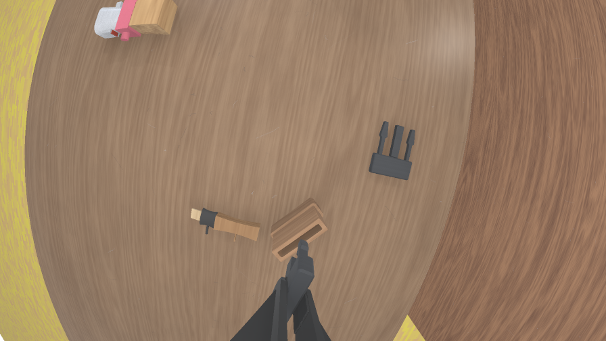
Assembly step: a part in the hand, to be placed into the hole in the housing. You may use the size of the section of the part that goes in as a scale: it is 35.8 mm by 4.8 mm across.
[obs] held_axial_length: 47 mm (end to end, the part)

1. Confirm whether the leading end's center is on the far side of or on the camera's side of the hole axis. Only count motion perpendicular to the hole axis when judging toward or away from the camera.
far side
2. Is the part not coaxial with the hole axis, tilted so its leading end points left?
no
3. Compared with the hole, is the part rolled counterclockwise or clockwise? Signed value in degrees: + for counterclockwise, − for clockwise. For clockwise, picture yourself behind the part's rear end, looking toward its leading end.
28
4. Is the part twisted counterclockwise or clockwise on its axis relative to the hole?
counterclockwise
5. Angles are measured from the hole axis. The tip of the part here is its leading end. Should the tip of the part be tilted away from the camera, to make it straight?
No
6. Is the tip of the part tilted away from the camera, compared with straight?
Yes
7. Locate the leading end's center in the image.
(293, 262)
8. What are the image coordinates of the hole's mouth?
(299, 241)
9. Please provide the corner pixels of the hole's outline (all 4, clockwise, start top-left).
(276, 252), (318, 223), (322, 229), (281, 257)
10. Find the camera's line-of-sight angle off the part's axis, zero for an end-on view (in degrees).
26
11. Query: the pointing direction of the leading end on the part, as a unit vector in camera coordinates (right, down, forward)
[0.01, -0.07, 1.00]
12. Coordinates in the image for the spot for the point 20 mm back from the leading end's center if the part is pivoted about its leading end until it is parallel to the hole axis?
(295, 280)
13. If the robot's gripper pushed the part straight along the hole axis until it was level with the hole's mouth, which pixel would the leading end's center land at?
(291, 244)
